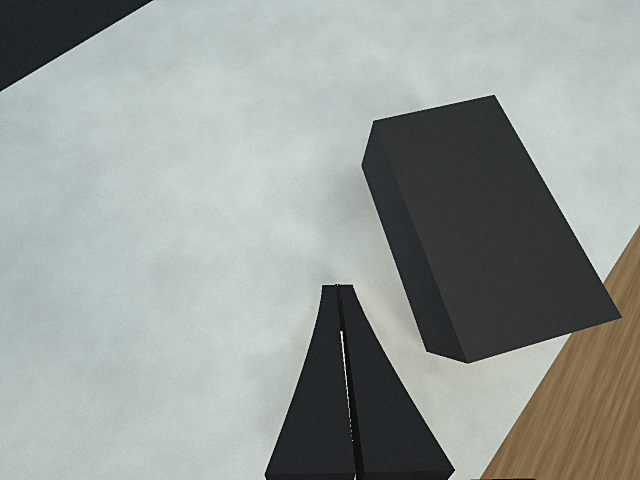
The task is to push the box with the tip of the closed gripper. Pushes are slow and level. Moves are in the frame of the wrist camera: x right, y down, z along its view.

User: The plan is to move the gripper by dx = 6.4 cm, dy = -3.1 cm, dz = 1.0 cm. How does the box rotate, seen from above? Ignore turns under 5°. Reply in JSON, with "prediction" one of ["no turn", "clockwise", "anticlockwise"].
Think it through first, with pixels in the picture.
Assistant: The push goes from (337, 288) to (446, 232).
In the picture, it goes mostly right.
The center of mass is at (460, 223). Projected to the push's height, it's at (450, 230).
The push's line passes through the center of mass.
Pushing right, through the center of mass, slides it with almost no turn.
Answer: {"prediction": "no turn"}
